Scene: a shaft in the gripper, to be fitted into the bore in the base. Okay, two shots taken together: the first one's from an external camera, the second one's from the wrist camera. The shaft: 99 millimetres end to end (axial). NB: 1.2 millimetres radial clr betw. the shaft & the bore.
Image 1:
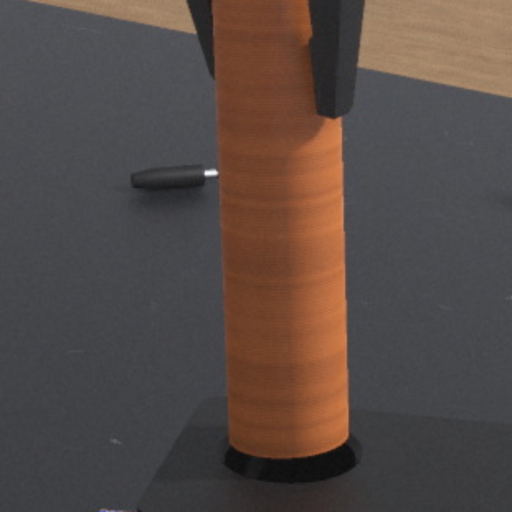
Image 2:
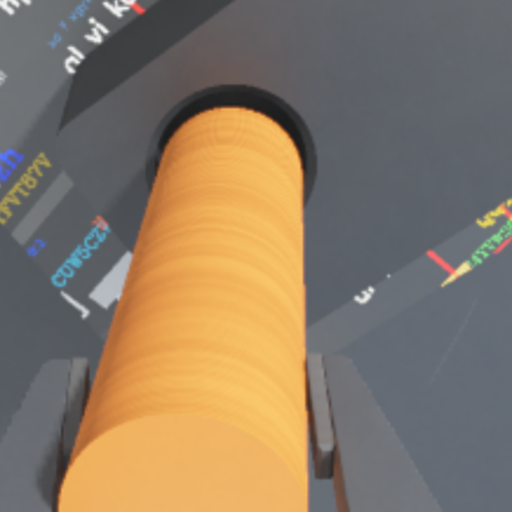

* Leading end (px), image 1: x=289, y=435
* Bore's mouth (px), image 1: x=290, y=450
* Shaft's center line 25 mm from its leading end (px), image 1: x=285, y=319
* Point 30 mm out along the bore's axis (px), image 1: x=295, y=315
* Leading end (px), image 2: x=230, y=177
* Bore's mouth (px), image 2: x=231, y=168
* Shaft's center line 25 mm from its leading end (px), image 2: x=222, y=232
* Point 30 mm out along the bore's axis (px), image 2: x=239, y=234
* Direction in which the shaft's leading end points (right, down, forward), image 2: [0.08, -0.47, 0.88]
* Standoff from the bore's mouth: 3 mm
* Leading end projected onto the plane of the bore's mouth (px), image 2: x=229, y=170
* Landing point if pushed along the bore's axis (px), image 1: x=288, y=450

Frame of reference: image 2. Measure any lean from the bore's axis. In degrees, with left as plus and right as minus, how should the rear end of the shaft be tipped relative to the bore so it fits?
-5°

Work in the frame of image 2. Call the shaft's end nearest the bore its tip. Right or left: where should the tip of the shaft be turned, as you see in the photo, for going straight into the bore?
left
